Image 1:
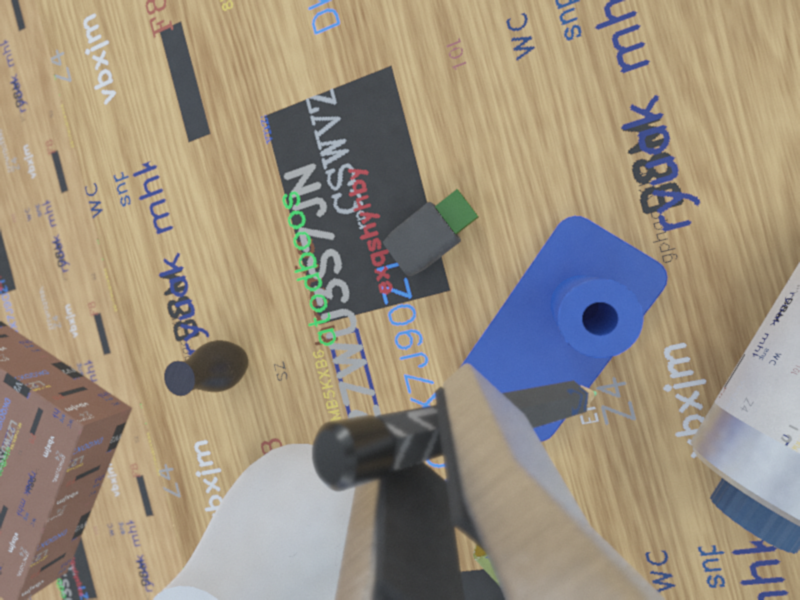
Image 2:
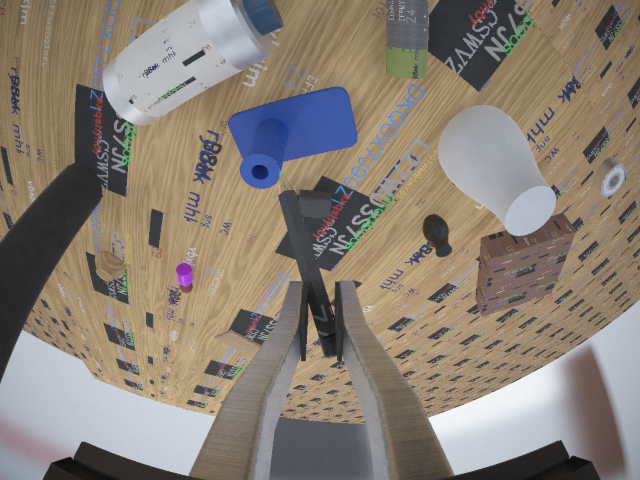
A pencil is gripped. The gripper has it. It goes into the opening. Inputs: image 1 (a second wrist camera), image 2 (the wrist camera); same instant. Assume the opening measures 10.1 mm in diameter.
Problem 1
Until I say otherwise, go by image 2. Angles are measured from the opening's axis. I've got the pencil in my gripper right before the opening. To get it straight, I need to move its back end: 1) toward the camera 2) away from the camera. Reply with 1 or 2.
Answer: 1
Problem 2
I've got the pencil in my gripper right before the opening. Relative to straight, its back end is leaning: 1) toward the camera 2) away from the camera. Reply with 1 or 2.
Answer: 2
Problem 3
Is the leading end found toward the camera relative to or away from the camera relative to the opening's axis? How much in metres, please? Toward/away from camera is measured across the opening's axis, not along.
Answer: toward, 0.0150 m
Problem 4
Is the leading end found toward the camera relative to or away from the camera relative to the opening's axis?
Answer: toward
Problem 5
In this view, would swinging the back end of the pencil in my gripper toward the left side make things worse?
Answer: No
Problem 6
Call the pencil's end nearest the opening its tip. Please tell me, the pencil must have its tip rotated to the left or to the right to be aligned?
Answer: To the right.
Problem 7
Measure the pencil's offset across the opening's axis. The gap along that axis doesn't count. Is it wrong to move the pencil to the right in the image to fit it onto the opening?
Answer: Yes
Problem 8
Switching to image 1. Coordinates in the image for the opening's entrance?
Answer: (599, 318)
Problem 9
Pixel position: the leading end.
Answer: (594, 393)
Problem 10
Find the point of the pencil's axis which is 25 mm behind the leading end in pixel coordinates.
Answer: (550, 403)
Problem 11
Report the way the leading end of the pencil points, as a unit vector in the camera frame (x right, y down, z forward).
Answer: [0.69, 0.04, 0.73]
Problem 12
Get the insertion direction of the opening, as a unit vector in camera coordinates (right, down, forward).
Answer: [0.25, -0.07, 0.97]
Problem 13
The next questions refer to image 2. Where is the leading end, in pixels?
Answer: (280, 171)
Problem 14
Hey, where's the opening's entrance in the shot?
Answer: (259, 172)
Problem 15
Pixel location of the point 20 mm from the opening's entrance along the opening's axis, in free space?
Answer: (253, 192)
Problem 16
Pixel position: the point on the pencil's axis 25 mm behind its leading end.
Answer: (293, 215)
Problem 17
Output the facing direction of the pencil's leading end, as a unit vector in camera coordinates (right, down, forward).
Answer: [-0.29, -0.89, 0.36]
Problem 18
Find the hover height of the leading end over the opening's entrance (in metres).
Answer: 0.0178 m
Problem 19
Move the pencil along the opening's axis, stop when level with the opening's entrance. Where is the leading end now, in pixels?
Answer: (284, 154)
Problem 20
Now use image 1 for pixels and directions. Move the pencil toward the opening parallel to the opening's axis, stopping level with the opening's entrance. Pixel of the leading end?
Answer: (587, 378)
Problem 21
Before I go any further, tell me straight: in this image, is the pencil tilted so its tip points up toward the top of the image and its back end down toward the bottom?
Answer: No
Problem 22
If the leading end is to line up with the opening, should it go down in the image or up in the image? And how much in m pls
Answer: up, 0.0180 m
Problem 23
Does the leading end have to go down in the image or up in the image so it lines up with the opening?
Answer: up
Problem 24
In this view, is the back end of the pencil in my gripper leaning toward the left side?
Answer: Yes
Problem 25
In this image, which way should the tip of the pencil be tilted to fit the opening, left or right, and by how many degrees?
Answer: Left, 29 degrees
